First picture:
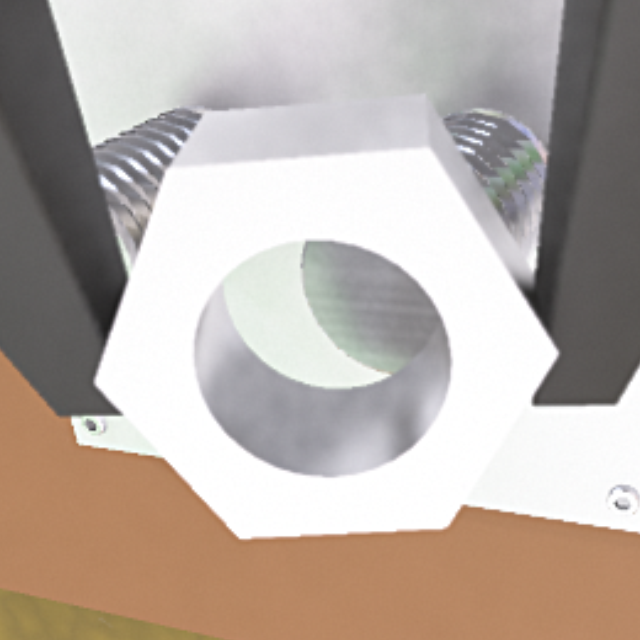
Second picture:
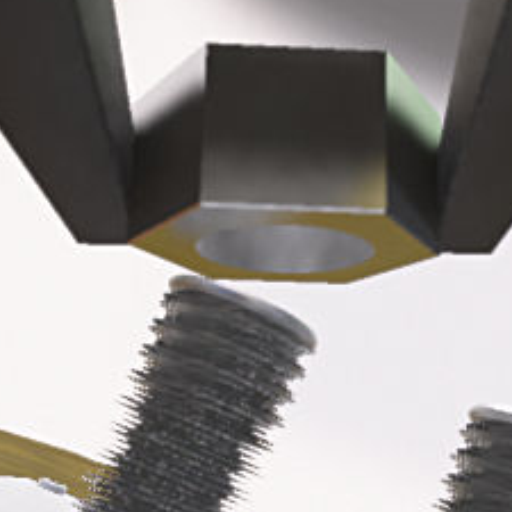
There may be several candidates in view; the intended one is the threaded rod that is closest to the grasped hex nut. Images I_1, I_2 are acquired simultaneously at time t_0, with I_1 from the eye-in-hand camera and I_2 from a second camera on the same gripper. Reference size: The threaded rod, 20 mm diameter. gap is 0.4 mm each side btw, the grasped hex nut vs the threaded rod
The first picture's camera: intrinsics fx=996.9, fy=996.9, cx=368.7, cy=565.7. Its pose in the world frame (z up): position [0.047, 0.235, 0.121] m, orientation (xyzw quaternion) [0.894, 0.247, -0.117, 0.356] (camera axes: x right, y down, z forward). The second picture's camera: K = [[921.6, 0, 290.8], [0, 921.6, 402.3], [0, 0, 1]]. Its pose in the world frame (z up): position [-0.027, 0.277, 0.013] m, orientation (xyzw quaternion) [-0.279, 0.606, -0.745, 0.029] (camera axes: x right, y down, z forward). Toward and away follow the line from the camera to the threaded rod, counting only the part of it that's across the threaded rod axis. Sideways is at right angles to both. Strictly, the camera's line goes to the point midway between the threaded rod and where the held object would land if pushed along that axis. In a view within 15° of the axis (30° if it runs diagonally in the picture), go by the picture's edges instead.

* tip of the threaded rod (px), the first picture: (385, 289)
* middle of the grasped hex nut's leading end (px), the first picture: (334, 286)
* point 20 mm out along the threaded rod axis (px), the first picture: (297, 378)
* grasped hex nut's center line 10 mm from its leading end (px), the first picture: (327, 331)
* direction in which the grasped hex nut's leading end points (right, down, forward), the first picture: [0.03, -0.61, 0.80]
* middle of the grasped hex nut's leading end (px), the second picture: (285, 251)
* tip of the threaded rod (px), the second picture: (245, 308)
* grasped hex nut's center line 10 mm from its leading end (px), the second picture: (286, 168)
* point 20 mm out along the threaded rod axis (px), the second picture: (308, 159)
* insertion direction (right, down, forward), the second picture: [-0.38, 0.92, -0.11]
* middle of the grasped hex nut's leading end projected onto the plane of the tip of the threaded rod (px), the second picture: (260, 309)
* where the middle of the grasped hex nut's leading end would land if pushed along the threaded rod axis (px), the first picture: (365, 258)
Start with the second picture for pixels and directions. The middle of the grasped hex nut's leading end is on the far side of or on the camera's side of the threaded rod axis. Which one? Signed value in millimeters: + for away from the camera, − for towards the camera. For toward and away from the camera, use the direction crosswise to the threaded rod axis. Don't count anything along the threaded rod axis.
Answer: -3.1
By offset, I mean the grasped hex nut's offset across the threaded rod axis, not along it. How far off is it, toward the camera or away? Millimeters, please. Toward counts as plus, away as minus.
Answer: +3.1 mm
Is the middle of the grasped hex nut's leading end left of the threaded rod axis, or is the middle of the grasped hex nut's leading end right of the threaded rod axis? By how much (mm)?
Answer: 1.7 mm right
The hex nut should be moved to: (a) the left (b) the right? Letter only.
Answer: a
